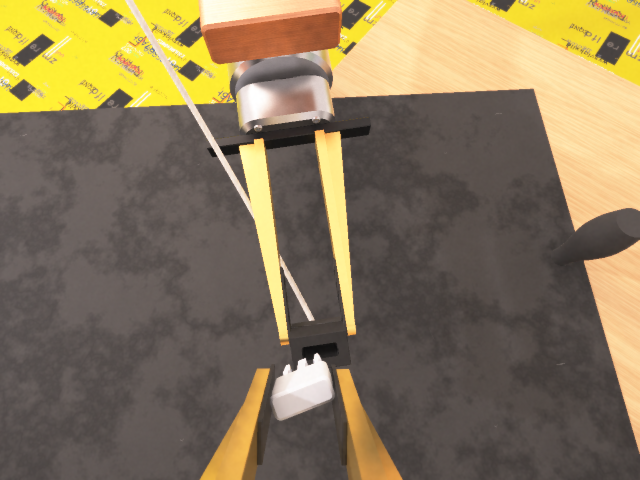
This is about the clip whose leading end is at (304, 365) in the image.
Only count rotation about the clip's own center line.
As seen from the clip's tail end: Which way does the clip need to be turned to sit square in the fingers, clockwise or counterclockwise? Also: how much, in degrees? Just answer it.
clockwise, 22 degrees

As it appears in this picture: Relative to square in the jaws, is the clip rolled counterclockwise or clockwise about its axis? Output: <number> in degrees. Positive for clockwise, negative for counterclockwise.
-22

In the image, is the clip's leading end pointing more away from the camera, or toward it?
away

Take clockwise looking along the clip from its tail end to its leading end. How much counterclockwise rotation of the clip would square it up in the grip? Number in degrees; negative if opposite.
-22
